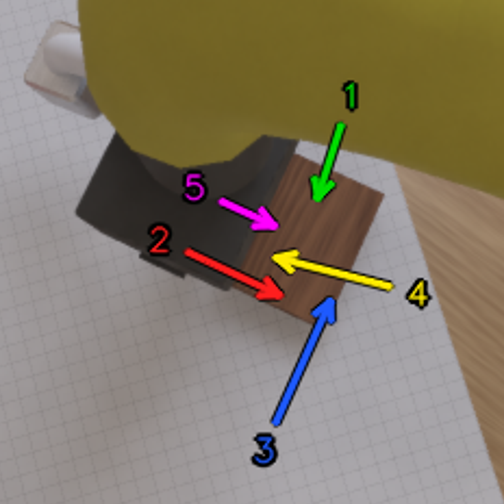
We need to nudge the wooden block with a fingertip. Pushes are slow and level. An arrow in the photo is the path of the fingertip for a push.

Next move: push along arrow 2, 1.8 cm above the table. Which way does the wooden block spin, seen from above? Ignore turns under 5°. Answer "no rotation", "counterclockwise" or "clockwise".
counterclockwise
